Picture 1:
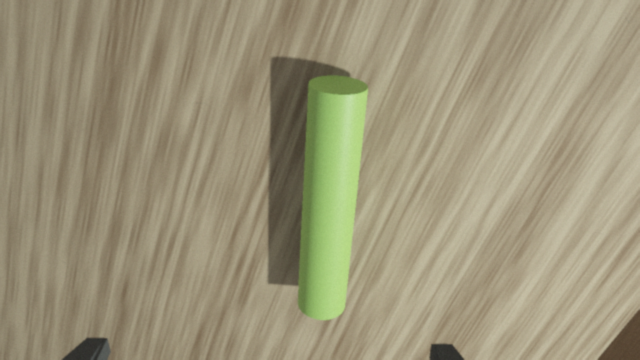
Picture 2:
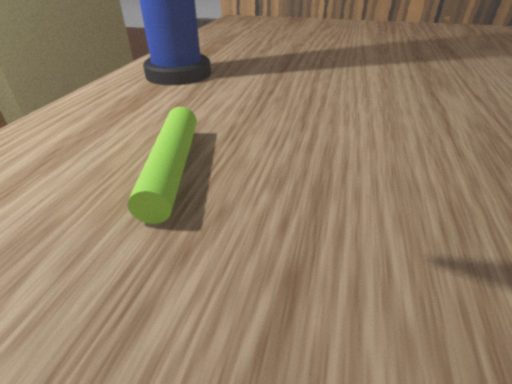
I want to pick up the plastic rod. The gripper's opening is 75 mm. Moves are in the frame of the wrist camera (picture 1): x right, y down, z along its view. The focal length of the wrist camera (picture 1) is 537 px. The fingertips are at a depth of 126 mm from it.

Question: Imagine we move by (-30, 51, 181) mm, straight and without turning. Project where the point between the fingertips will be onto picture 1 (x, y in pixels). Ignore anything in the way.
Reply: (246, 338)

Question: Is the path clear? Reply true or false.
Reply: true
